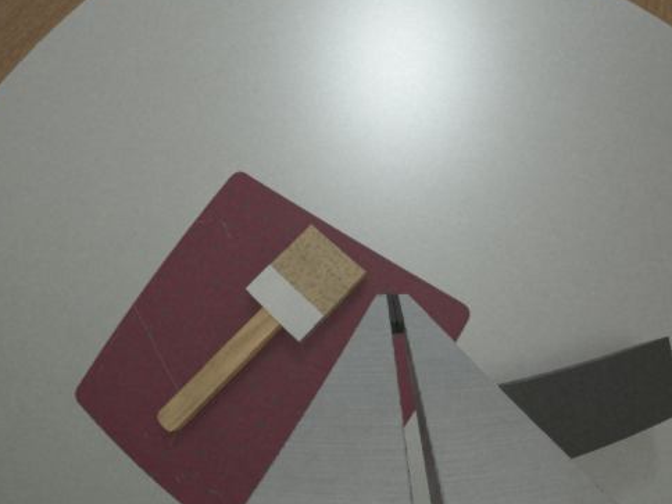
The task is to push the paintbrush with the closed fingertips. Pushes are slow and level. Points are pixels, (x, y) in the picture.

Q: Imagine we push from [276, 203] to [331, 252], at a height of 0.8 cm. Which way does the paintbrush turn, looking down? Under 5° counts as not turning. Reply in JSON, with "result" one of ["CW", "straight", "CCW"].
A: {"result": "CW"}
